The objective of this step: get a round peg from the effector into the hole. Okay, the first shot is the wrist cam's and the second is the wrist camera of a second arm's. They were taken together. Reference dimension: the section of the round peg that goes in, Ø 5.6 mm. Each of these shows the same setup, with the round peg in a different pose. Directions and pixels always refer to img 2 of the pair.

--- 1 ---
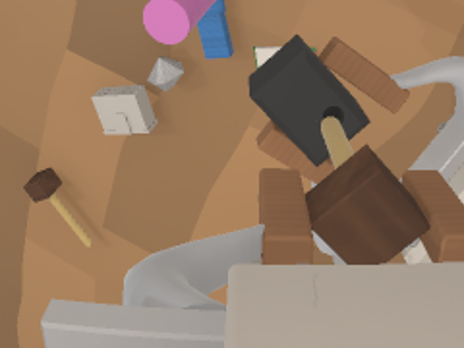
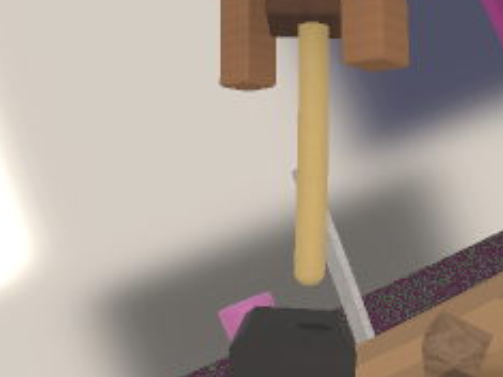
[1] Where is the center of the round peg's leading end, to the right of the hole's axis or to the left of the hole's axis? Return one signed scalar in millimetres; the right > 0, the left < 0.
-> -2
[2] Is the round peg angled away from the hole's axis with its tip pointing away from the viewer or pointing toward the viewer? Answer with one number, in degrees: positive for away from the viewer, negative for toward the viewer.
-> -2
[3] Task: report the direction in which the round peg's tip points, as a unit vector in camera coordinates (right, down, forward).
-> [-0.02, 0.99, 0.13]

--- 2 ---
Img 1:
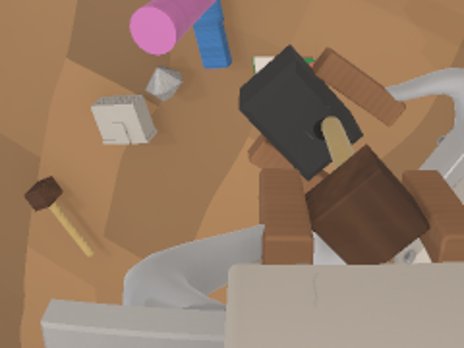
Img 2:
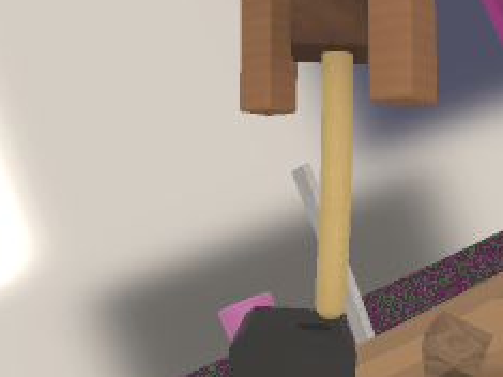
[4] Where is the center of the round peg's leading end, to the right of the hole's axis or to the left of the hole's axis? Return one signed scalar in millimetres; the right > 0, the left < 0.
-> 3
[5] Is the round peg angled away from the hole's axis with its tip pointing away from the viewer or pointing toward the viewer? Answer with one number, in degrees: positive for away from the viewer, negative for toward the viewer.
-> 0
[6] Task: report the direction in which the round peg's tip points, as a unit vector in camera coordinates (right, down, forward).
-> [-0.02, 0.99, 0.16]

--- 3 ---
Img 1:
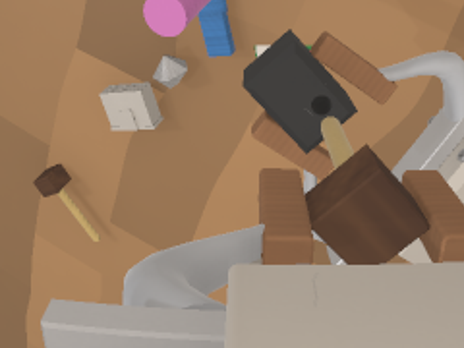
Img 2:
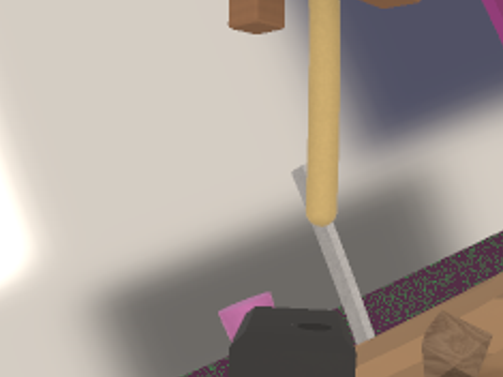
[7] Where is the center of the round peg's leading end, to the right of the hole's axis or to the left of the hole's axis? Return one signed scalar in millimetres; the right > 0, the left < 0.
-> 0
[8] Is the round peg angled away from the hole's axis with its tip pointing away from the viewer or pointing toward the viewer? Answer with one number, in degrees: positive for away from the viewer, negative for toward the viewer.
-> 0
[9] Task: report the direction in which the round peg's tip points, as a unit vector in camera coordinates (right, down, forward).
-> [-0.02, 0.99, 0.16]

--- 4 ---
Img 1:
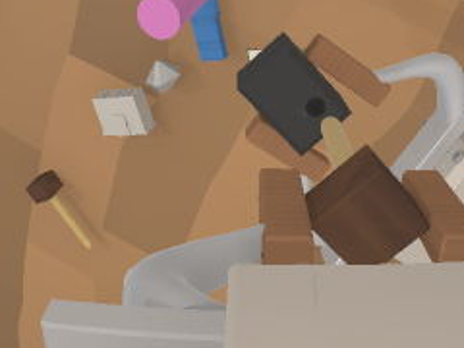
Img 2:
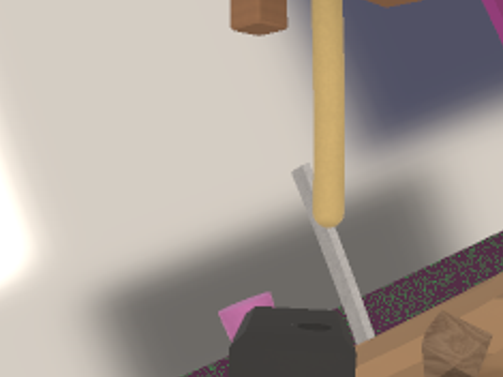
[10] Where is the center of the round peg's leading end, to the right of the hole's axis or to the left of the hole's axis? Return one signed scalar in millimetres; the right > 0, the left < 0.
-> 1
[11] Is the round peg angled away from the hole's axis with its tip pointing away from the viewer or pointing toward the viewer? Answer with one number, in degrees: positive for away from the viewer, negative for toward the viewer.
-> 0
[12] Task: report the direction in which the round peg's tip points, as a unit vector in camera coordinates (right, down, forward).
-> [0.00, 0.99, 0.16]

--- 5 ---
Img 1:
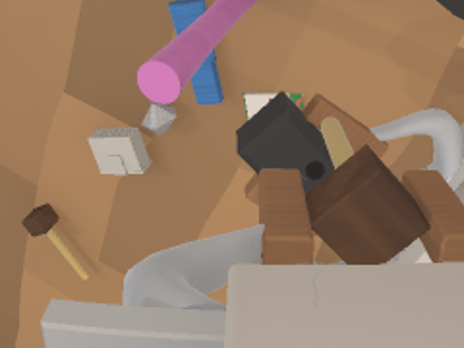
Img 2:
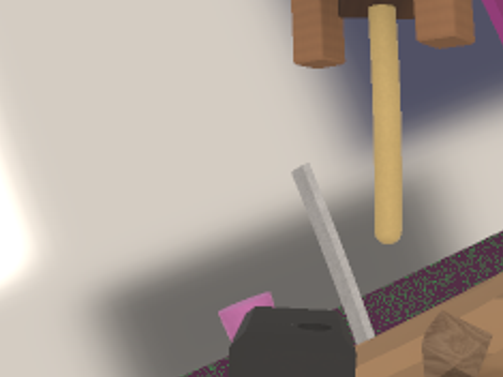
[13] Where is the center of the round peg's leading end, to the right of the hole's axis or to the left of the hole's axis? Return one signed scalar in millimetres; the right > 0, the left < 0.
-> 13
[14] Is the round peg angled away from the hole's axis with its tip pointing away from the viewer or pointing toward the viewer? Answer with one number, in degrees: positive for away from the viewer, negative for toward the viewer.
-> 0
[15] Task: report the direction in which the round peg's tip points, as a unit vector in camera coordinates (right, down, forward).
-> [0.02, 0.99, 0.15]
